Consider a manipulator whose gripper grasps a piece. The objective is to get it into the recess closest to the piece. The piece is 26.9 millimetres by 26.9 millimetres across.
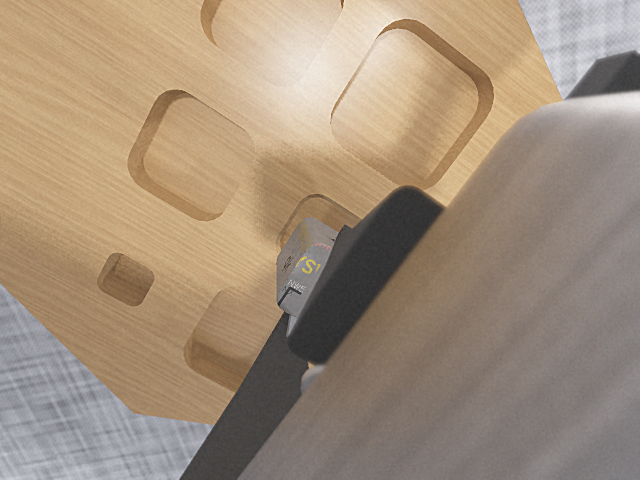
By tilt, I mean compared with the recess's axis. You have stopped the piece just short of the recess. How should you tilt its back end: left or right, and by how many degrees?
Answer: Left, 6.2°
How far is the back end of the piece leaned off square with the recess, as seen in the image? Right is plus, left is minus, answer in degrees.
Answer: 6.2°
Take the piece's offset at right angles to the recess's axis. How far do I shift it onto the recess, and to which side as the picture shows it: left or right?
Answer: 3.0 mm to the right
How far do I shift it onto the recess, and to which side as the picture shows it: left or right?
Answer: 3.0 mm to the right
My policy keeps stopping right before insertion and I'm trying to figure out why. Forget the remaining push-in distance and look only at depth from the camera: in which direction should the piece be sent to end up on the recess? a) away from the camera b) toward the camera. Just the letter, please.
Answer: b
